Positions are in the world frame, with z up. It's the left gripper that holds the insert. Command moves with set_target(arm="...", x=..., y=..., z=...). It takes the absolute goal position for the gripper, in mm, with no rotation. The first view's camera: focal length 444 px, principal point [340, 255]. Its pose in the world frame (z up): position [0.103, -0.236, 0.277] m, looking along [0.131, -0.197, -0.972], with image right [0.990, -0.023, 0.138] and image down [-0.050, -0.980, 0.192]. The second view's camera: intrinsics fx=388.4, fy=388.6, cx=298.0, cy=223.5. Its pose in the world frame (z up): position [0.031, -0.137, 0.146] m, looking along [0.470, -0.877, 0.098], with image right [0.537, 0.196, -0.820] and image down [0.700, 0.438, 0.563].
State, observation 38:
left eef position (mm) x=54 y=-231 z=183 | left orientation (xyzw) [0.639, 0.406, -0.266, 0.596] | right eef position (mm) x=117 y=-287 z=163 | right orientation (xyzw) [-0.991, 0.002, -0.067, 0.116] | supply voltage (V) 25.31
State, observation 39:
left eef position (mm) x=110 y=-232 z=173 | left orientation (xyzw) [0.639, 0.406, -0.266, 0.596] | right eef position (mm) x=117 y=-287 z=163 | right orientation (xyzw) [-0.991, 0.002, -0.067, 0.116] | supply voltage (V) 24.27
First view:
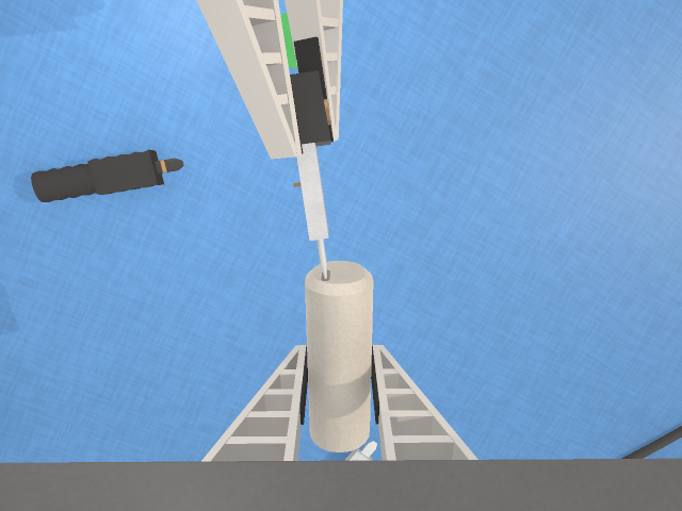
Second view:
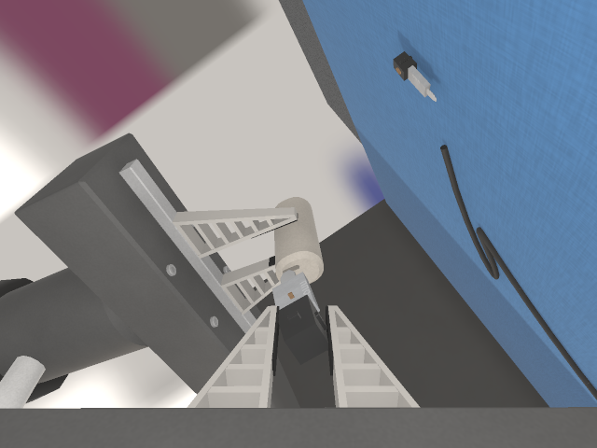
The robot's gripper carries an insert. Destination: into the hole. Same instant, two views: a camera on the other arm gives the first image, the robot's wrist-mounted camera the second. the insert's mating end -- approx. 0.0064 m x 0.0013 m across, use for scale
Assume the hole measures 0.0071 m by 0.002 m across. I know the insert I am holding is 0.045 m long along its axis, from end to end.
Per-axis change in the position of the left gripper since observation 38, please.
x=56 y=-1 z=-10

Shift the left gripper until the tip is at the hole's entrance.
set_target(arm="left", x=110, y=-232, z=171)
